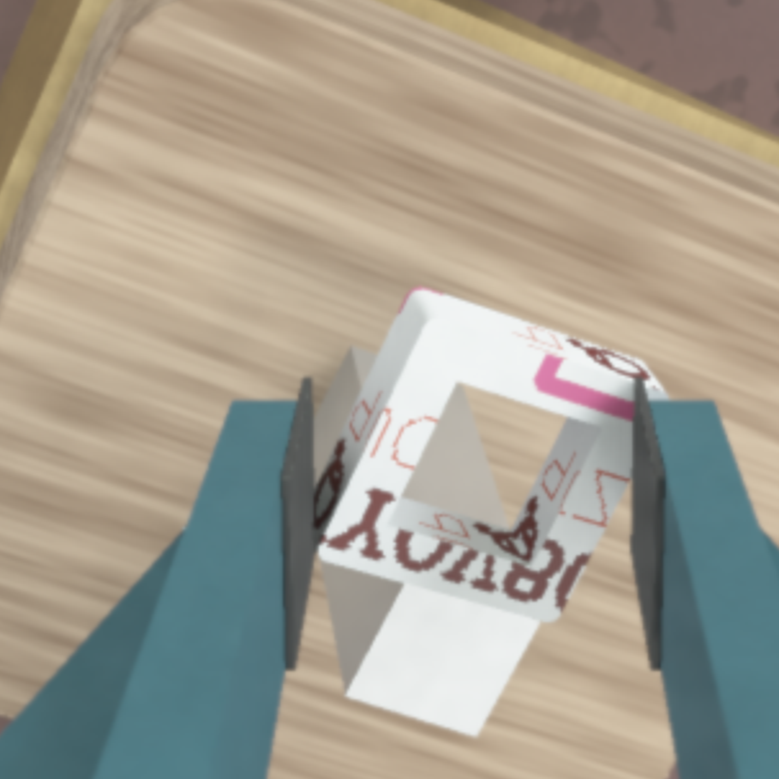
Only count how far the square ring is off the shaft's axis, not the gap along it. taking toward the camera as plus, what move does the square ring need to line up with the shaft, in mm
-21.0 mm
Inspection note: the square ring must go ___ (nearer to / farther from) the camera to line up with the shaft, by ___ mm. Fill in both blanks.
Farther from, 21.0 mm
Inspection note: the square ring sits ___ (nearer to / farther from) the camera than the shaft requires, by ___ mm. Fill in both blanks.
Nearer to, 21.0 mm
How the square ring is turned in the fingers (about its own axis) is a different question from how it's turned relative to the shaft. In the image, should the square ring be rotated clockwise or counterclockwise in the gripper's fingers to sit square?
counterclockwise
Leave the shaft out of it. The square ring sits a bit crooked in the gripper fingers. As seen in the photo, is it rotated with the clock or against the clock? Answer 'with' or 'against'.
with
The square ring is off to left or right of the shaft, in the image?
Right
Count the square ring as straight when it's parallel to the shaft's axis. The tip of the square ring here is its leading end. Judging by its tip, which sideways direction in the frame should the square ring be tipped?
Right
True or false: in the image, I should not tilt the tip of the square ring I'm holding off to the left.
True
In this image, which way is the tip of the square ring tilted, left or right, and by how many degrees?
Left, 6.2 degrees
